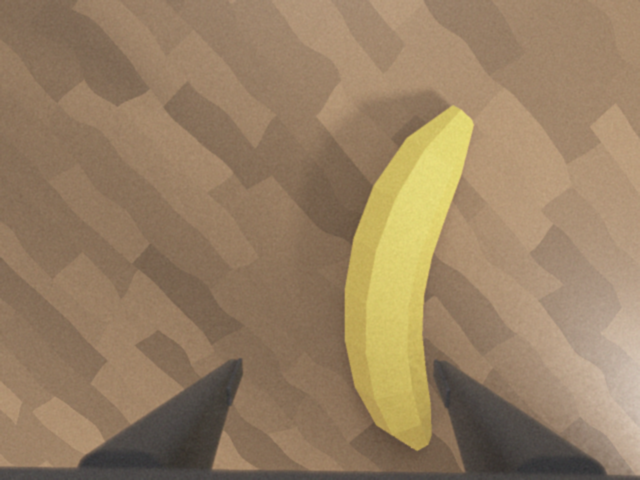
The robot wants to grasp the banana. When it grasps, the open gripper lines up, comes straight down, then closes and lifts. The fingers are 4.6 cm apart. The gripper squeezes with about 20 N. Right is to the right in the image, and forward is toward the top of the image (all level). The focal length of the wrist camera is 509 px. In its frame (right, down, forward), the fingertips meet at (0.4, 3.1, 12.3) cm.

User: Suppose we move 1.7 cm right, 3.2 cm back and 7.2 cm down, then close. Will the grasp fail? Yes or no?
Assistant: No
